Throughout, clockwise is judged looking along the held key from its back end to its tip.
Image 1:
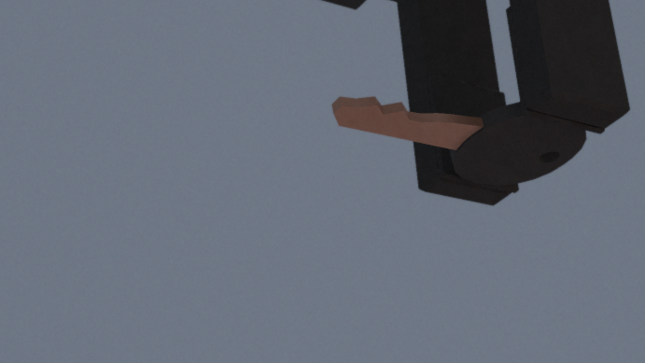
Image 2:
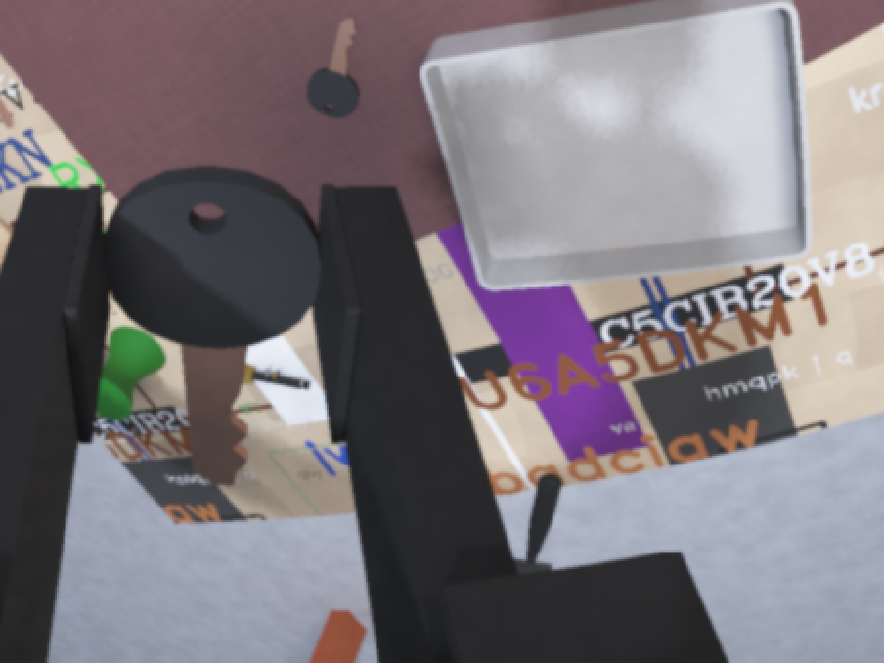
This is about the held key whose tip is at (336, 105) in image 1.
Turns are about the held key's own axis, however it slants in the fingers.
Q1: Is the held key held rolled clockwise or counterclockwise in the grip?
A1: clockwise

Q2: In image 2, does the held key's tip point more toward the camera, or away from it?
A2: away

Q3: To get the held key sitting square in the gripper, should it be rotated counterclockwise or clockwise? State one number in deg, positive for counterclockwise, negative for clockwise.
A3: 5
